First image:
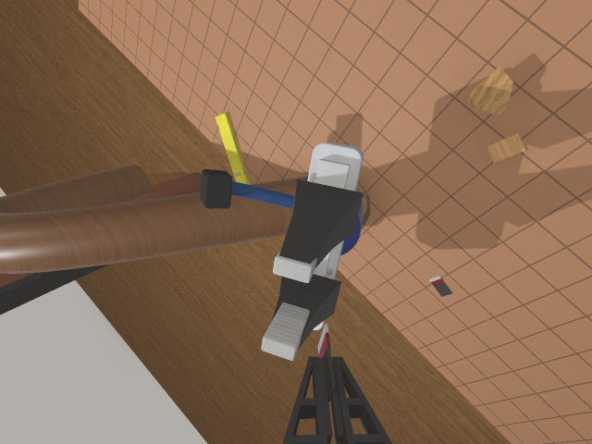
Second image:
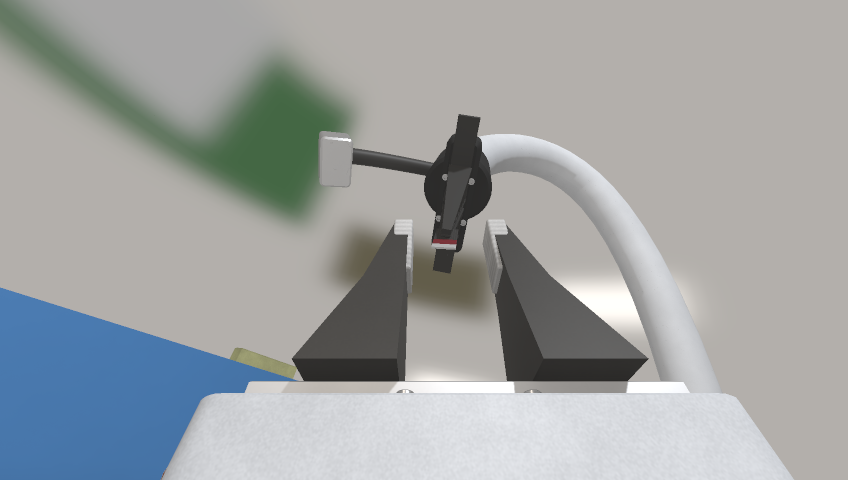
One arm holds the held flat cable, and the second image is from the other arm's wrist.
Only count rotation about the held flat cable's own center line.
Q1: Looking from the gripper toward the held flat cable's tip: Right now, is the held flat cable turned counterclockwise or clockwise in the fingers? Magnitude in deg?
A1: 8° clockwise
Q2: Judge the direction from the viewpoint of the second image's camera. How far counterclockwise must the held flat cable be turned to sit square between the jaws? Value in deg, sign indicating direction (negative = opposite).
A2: -8
